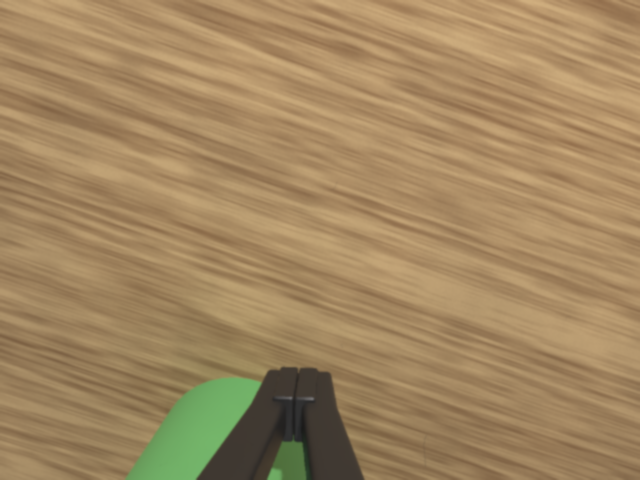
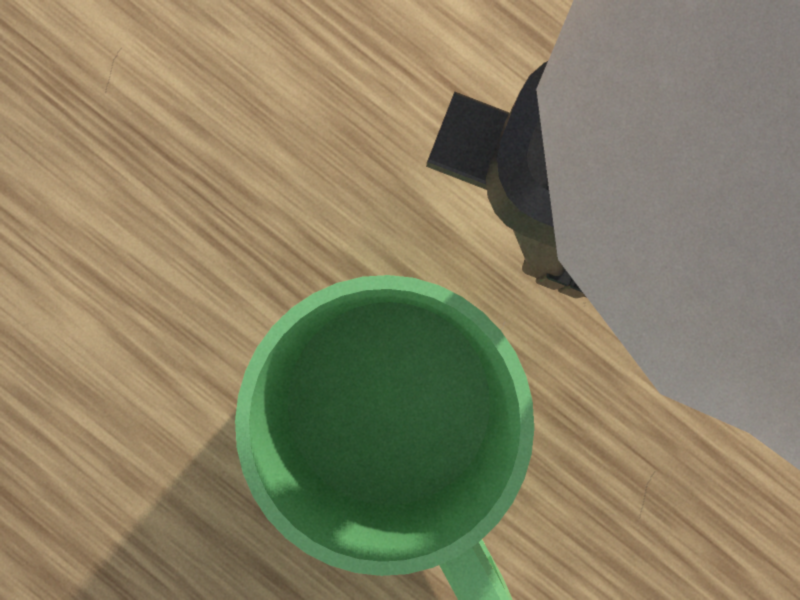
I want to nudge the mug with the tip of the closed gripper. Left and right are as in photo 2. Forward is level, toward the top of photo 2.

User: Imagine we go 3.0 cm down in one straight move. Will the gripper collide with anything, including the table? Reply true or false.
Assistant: false
